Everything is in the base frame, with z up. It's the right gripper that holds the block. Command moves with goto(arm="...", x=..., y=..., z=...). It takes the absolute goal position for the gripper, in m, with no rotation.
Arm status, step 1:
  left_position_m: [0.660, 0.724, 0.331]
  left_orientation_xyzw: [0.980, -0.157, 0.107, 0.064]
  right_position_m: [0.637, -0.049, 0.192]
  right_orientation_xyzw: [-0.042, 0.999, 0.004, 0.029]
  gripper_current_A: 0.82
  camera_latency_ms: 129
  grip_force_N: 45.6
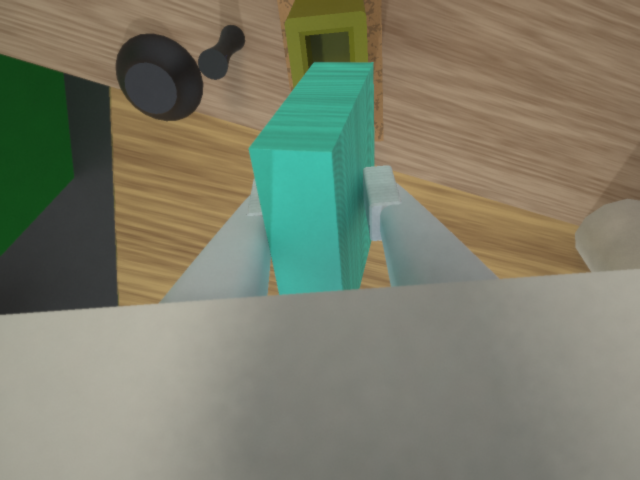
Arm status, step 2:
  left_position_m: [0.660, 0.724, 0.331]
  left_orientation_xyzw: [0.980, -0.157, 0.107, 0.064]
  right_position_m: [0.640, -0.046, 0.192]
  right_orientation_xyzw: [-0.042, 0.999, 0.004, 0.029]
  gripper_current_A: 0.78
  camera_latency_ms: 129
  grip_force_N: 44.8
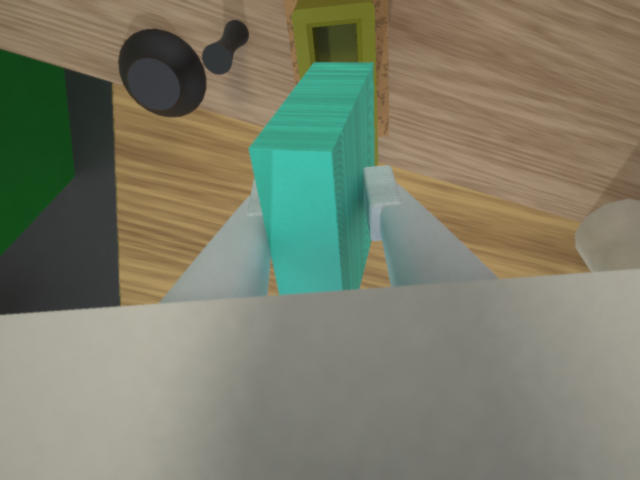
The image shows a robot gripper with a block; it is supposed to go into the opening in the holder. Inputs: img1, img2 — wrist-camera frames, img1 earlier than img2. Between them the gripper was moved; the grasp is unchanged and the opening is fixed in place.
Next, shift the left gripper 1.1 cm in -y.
goto(arm="left", x=0.660, y=0.713, z=0.331)
